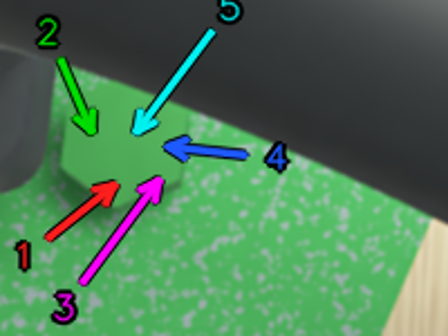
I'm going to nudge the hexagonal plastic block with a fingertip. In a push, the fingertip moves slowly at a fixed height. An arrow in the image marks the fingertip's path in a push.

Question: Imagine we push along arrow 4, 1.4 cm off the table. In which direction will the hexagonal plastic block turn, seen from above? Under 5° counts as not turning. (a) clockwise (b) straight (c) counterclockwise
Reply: b
